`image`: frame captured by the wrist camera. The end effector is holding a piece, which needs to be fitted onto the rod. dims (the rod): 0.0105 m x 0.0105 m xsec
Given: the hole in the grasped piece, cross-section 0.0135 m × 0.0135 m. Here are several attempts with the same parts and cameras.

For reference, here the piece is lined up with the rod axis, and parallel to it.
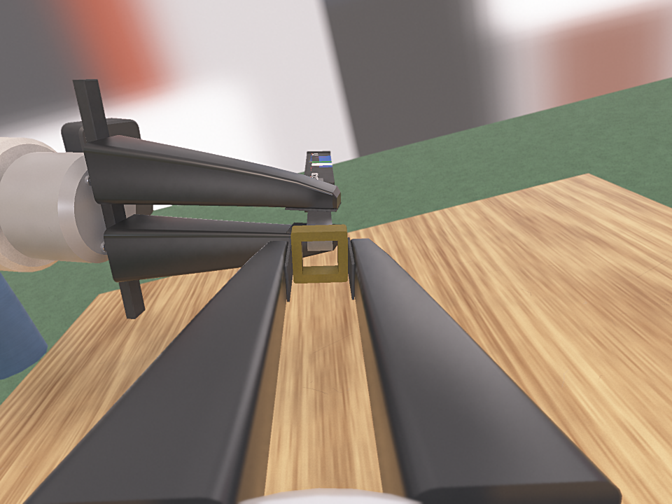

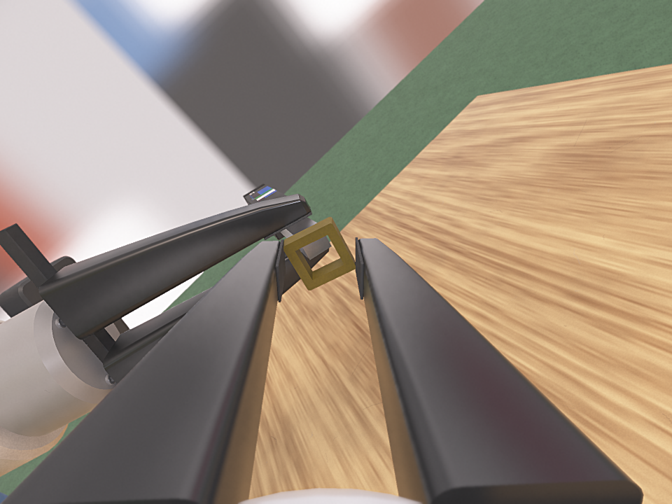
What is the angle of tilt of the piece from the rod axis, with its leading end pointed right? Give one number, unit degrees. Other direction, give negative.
+15

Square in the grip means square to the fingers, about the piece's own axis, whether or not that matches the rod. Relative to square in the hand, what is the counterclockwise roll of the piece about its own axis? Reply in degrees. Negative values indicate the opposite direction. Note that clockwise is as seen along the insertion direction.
+26
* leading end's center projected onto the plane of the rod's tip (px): [315, 246]
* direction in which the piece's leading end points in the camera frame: [-0.03, -0.39, 0.92]
